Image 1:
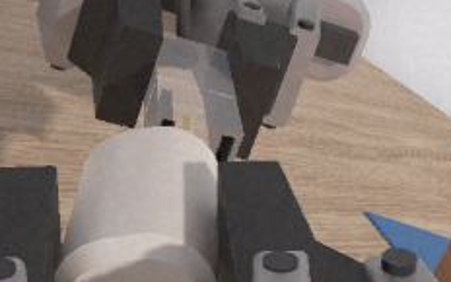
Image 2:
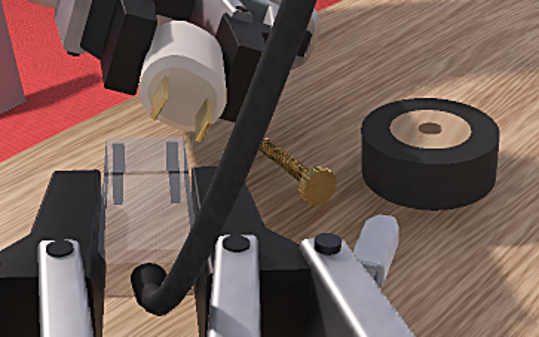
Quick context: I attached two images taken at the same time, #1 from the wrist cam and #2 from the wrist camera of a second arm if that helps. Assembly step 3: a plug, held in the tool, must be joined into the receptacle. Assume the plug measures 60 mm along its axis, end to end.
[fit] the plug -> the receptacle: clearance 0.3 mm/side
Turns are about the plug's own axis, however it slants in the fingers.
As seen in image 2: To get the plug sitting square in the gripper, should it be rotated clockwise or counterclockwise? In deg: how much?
11° counterclockwise

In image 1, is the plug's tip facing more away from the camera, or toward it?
Away

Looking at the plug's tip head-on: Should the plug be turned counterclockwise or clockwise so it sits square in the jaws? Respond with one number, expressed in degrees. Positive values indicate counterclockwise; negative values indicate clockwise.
11

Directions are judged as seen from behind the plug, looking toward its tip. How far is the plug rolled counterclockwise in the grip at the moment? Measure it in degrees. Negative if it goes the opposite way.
11
